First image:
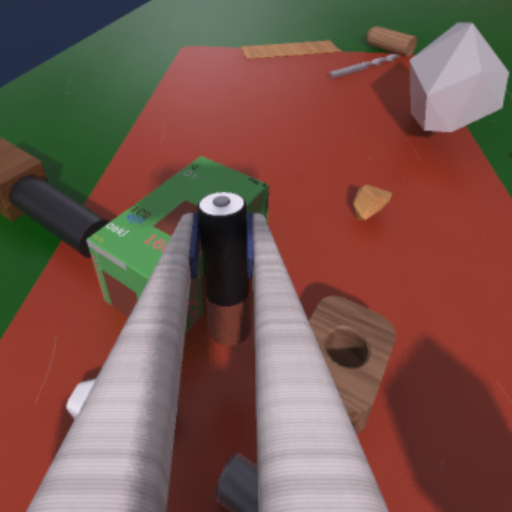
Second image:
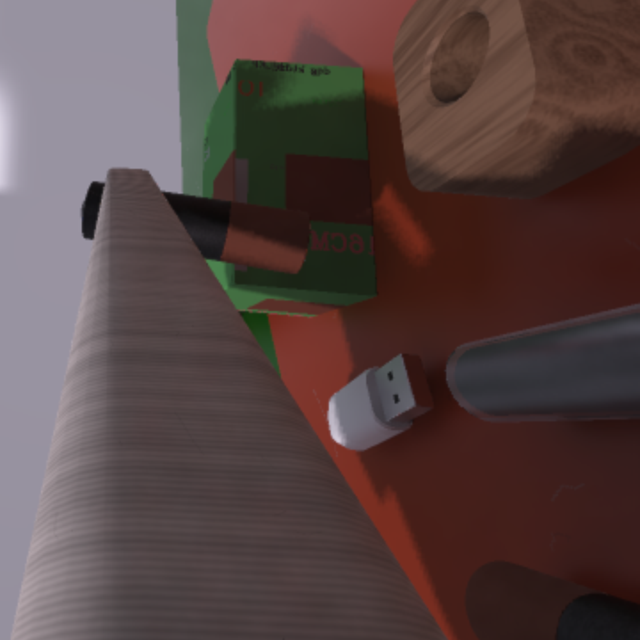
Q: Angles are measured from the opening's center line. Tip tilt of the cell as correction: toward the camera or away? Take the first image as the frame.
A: As correction, the tip should be tilted 10° away from the camera.
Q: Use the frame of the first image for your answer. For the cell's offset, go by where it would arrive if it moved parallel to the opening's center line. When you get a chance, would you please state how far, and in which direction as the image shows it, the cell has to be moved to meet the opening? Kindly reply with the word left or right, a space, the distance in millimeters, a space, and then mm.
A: right 41.1 mm
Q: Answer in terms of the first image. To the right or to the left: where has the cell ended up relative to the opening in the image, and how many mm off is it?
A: To the left, 41.1 mm
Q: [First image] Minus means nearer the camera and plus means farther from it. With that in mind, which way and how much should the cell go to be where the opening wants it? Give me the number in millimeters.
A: +10.0 mm
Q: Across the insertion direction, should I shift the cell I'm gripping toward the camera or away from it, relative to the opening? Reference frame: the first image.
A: I should shift it away from the camera.
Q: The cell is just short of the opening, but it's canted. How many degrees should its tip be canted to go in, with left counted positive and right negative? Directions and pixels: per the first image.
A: +4°
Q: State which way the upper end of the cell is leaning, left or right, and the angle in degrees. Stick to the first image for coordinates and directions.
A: Left, 4 degrees
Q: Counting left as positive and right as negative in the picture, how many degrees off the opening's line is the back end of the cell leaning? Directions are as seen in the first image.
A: 4°
